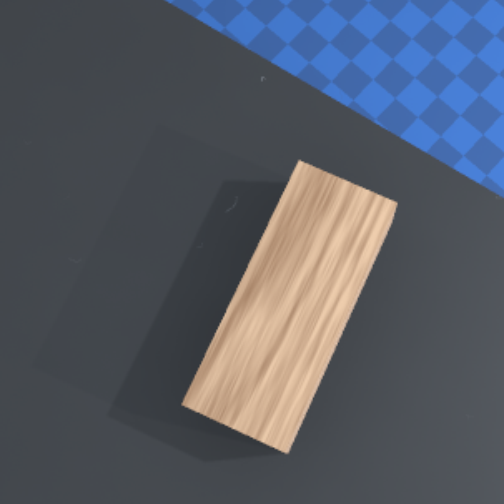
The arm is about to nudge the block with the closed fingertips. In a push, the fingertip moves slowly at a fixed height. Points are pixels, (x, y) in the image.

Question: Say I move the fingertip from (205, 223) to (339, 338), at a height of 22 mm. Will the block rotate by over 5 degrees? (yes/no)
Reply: yes
